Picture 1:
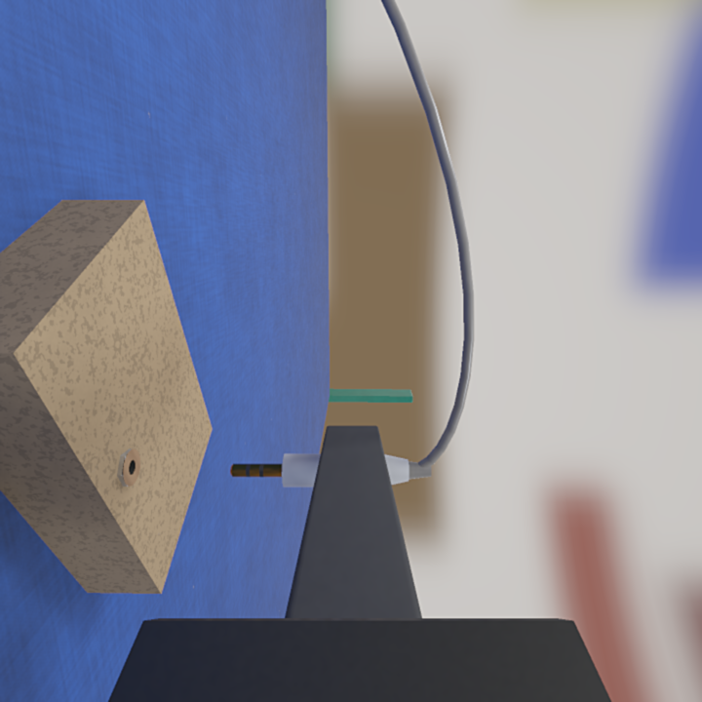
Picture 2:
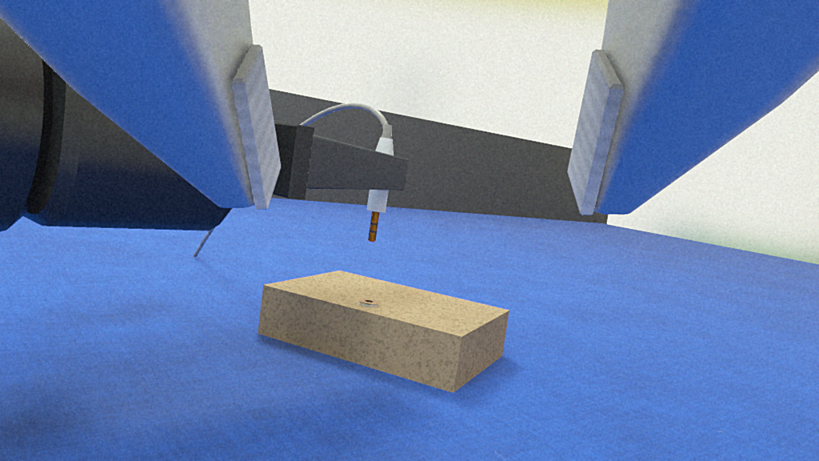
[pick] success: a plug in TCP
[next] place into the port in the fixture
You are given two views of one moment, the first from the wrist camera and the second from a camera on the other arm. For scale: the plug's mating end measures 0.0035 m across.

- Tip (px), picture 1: (231, 470)
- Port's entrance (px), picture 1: (132, 467)
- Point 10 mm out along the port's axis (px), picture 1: (168, 467)
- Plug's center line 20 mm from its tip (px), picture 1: (306, 470)
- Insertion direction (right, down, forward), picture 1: [-1.00, -0.01, 0.02]
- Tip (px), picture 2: (371, 241)
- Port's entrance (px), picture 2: (369, 301)
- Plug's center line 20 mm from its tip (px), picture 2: (377, 197)
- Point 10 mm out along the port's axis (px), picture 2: (371, 280)
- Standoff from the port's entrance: 27.7 mm
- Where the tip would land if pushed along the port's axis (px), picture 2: (363, 301)
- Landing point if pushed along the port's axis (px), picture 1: (127, 469)
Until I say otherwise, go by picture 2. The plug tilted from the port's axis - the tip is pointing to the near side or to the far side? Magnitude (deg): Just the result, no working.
0.7 degrees to the near side
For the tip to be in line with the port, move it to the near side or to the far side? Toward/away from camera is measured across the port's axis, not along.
Far side
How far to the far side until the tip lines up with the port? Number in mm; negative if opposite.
0.8
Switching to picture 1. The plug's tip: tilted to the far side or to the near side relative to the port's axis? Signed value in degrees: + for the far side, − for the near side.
-0.8
